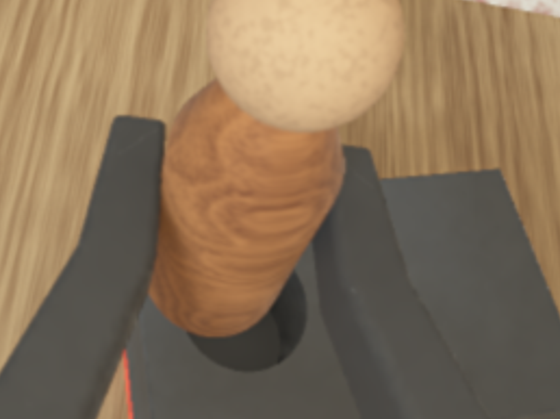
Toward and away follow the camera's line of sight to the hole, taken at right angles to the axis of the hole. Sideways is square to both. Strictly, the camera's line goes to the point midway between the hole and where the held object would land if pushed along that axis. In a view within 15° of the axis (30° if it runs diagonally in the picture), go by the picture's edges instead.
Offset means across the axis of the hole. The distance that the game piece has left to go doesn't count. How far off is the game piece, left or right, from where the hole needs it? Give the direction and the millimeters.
8 mm left

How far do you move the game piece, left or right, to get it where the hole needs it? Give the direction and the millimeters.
8 mm right

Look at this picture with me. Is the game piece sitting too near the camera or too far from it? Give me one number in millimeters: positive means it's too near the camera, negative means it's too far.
+5 mm

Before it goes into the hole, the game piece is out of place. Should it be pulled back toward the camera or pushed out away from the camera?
Pushed out
